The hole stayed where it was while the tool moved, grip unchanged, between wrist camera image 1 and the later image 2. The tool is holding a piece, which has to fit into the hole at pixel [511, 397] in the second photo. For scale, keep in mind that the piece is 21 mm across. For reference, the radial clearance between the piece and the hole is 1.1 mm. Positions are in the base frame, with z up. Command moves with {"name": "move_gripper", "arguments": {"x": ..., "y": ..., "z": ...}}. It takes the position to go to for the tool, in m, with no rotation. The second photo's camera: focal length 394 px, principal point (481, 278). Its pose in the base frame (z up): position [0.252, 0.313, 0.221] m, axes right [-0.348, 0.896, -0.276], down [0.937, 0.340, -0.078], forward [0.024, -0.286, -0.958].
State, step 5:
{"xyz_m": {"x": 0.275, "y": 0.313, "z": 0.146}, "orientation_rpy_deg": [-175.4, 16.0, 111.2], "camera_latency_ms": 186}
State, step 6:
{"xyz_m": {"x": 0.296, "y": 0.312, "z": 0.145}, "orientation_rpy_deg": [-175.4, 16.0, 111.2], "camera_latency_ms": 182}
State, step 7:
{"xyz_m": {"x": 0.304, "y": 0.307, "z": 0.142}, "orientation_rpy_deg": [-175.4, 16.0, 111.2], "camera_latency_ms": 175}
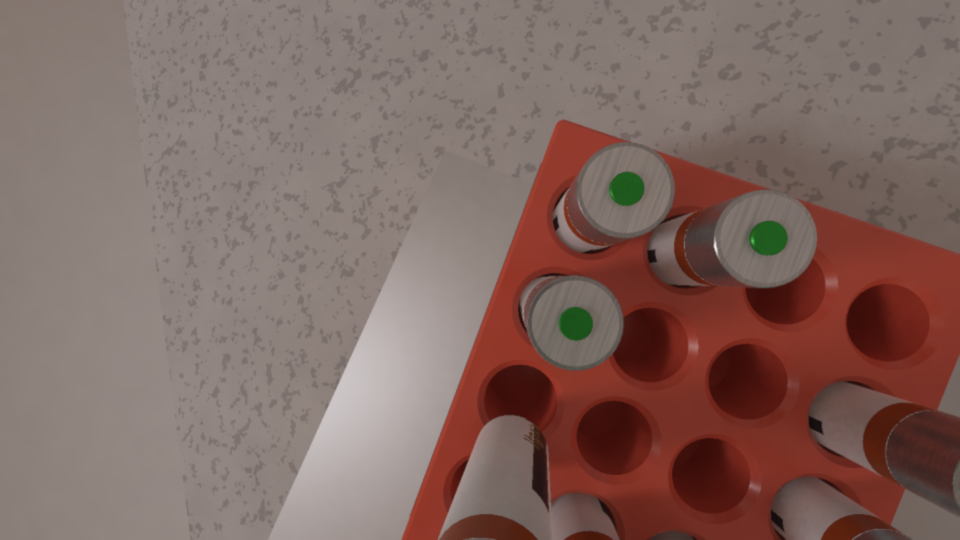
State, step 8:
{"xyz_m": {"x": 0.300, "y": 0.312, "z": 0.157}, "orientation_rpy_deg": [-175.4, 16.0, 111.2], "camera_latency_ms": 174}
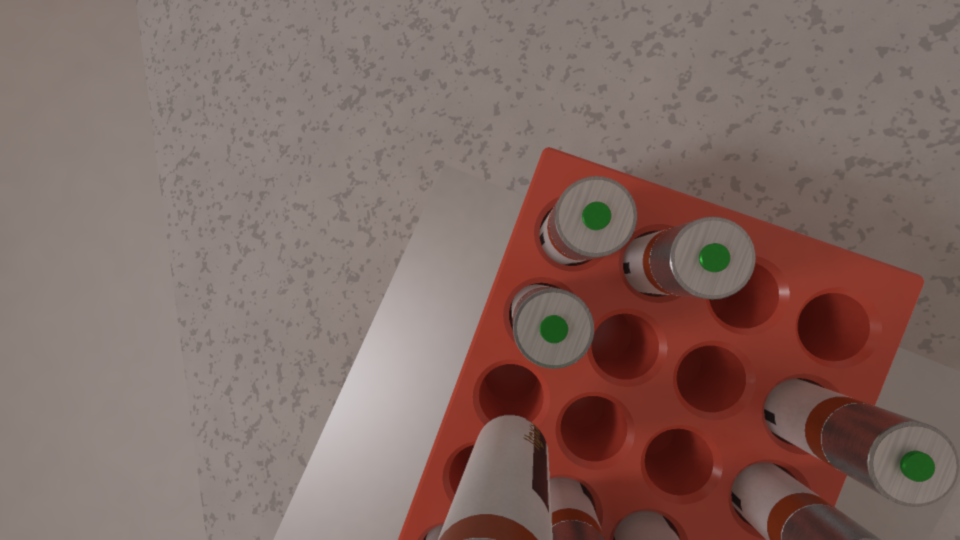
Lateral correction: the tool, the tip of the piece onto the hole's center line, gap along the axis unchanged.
{"name": "move_gripper", "arguments": {"x": 0.293, "y": 0.309, "z": 0.158}}
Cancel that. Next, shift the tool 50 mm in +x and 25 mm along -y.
{"name": "move_gripper", "arguments": {"x": 0.350, "y": 0.287, "z": 0.157}}
